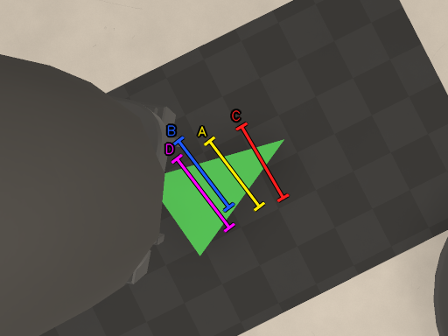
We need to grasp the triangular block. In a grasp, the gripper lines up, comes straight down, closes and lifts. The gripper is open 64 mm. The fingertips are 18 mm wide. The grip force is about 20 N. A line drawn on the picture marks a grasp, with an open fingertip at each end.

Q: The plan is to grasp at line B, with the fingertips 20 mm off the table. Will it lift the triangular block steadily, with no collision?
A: No
